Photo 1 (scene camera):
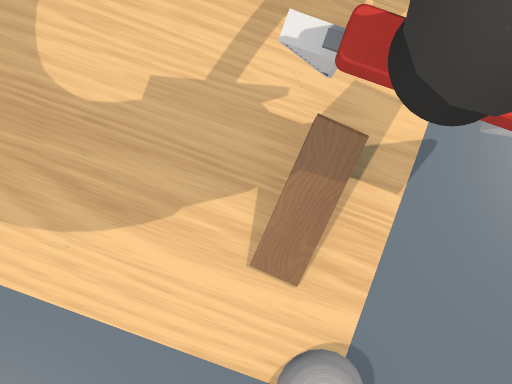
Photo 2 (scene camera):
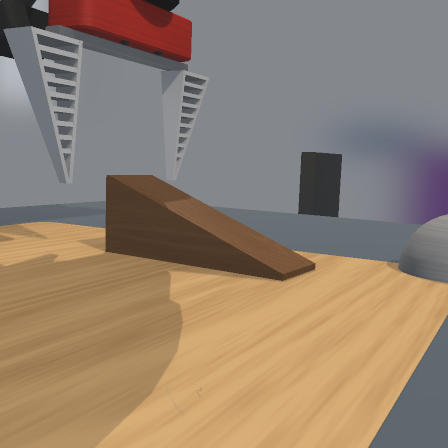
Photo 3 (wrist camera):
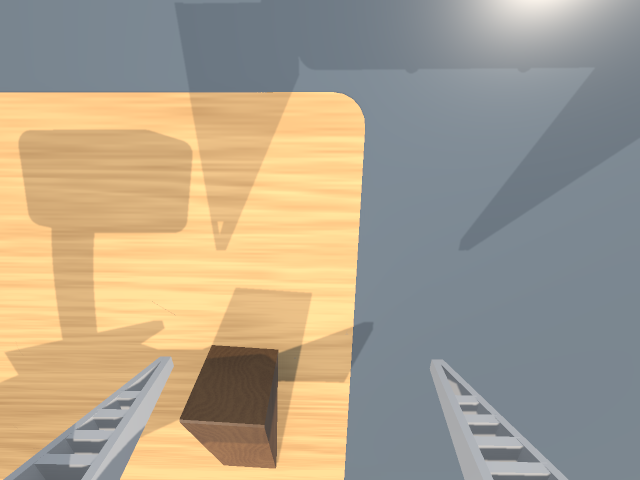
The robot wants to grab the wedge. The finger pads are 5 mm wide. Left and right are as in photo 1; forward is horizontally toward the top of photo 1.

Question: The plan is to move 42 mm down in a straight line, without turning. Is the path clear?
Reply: No
